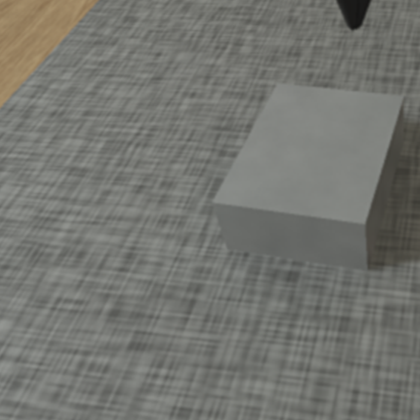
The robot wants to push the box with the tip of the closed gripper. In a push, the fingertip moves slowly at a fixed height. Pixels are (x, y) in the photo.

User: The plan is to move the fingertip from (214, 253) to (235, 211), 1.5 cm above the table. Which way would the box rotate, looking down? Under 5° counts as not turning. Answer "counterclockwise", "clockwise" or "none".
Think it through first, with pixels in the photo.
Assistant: In the photo, it goes mostly up.
The center of mass is at (318, 169). Projected to the push's height, it's at (319, 176).
The push's line passes left of the center of mass.
Pushing up, left of the center of mass, turns it clockwise.
Answer: clockwise
